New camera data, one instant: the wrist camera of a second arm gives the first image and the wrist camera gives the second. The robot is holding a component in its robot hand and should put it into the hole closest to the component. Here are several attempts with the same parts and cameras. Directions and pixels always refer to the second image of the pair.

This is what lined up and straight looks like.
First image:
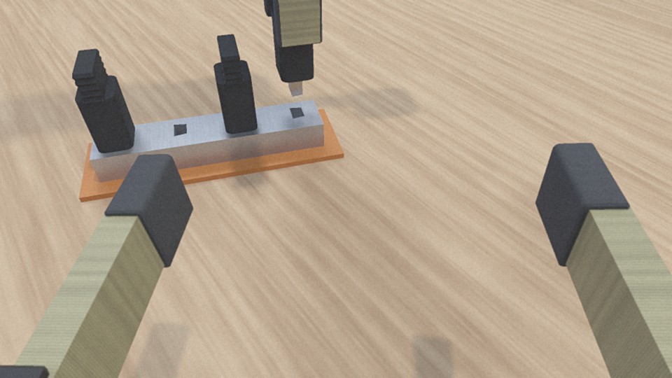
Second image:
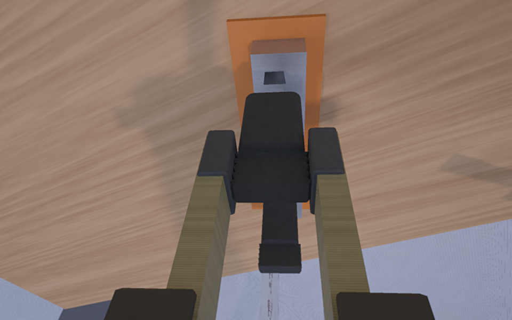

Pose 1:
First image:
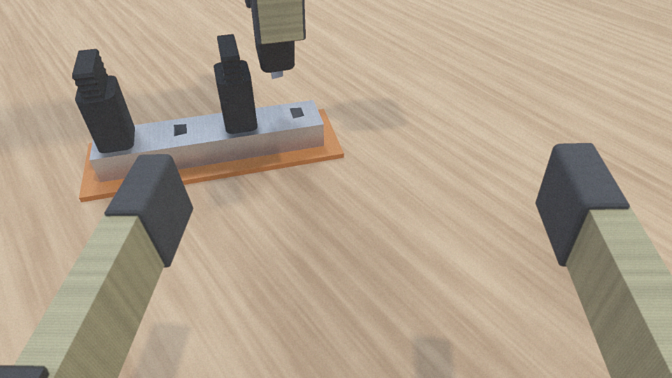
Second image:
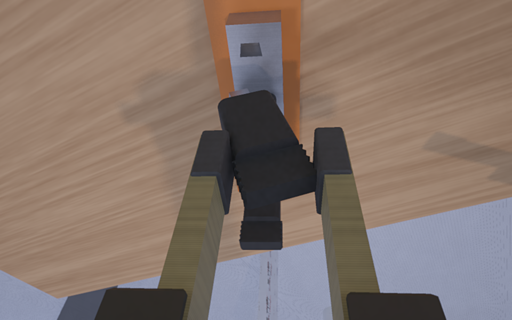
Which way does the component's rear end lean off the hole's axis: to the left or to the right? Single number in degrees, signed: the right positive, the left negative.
19

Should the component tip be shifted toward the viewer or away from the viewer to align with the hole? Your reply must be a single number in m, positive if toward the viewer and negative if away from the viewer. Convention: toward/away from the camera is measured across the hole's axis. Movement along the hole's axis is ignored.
0.011

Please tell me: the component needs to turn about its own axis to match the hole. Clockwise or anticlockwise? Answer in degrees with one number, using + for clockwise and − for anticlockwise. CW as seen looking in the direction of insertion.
0

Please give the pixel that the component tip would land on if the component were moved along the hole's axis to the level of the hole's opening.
(243, 68)

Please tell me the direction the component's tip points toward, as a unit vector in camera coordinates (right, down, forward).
[-0.28, -0.66, 0.70]
